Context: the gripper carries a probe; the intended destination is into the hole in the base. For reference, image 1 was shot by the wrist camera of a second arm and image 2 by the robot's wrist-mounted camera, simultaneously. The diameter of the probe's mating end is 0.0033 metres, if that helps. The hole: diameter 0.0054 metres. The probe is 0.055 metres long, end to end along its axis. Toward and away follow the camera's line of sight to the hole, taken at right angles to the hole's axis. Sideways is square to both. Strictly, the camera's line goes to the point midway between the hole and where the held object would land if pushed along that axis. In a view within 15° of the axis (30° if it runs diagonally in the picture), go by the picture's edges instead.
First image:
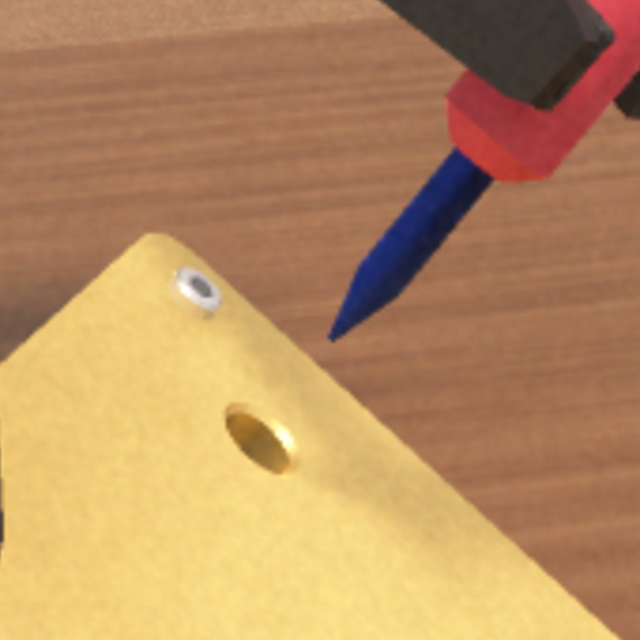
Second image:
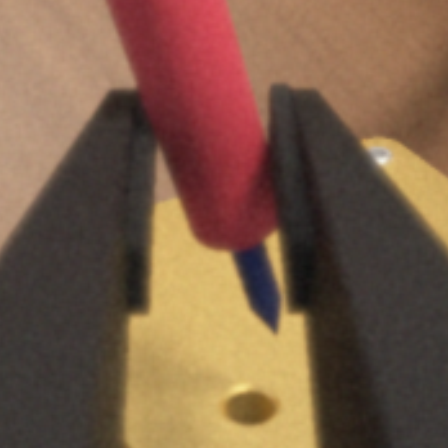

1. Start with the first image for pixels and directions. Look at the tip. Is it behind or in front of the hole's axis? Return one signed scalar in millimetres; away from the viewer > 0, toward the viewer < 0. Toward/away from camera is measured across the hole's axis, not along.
-2.1
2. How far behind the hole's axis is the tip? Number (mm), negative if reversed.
-2.1
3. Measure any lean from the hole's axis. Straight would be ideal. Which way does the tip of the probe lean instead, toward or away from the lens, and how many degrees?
Toward the lens, 16.6°
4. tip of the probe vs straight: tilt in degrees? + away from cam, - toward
-16.6°
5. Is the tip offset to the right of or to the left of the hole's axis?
Left
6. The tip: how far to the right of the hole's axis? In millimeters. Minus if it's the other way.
-1.1
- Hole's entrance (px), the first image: (262, 438)
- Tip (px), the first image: (330, 340)
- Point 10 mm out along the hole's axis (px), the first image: (353, 340)
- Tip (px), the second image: (275, 332)
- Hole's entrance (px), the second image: (249, 404)
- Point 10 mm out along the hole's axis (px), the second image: (250, 332)
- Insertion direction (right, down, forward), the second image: [0.02, 0.93, 0.37]
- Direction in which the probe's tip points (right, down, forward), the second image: [0.25, 0.82, 0.52]
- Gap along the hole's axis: 9.9 mm
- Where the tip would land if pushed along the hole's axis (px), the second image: (273, 404)
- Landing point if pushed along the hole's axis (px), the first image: (238, 438)
